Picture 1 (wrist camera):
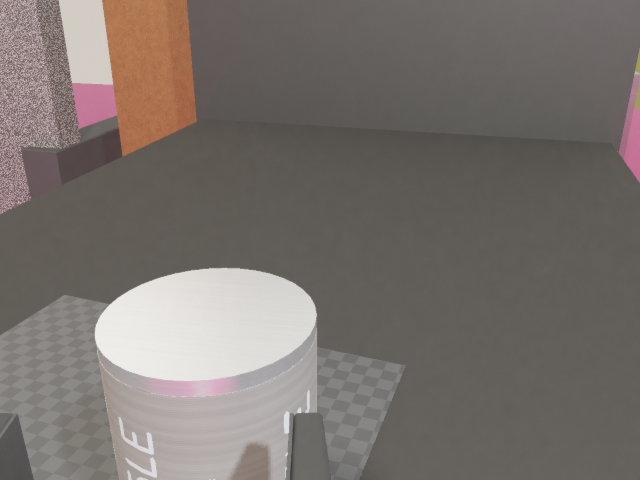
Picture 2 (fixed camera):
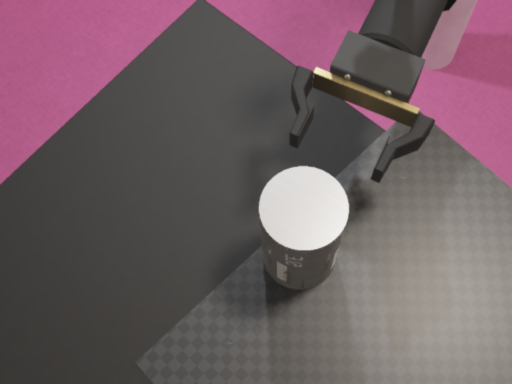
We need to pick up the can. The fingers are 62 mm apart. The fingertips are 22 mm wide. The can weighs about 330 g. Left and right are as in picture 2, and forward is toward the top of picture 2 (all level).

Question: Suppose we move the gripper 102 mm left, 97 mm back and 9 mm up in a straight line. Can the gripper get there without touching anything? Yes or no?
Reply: No
